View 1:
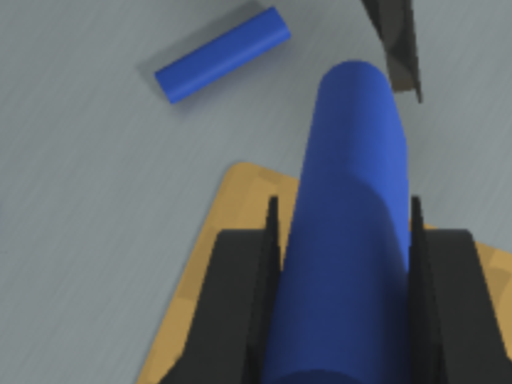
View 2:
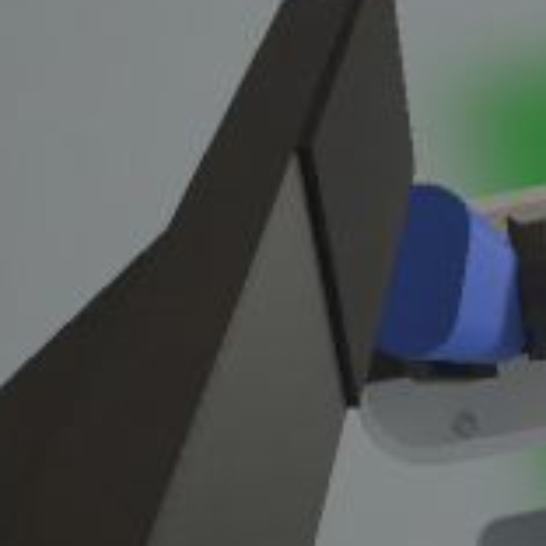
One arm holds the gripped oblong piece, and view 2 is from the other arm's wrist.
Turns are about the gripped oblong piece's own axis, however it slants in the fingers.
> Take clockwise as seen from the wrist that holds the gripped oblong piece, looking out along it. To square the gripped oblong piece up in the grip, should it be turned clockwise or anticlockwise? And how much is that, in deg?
clockwise, 18 degrees
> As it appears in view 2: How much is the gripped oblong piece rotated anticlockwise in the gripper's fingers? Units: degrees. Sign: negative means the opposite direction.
-18
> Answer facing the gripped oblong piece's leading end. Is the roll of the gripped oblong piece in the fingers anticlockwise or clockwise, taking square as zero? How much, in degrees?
clockwise, 18 degrees
